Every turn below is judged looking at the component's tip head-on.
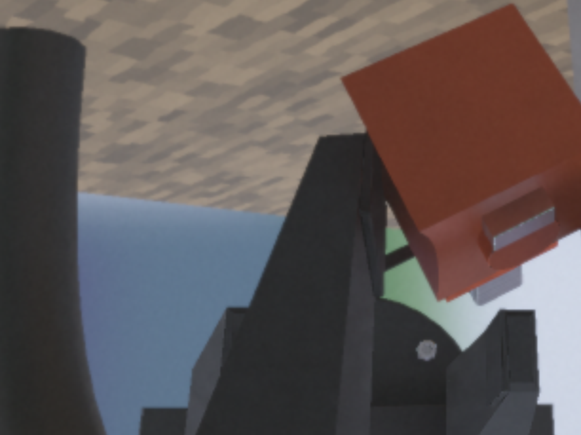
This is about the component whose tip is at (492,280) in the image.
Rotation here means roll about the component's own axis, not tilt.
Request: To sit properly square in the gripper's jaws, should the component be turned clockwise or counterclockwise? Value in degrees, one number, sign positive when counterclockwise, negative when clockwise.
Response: 23
